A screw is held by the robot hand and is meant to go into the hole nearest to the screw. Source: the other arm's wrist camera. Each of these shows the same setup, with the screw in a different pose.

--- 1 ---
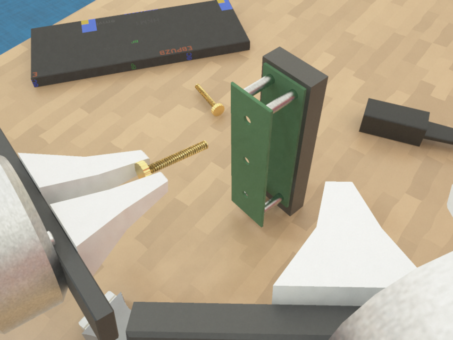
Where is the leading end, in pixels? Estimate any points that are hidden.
[205, 144]

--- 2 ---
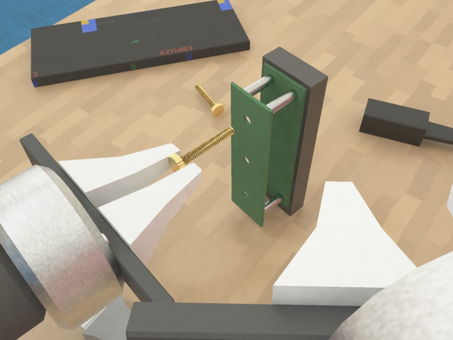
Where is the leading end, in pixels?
[231, 130]
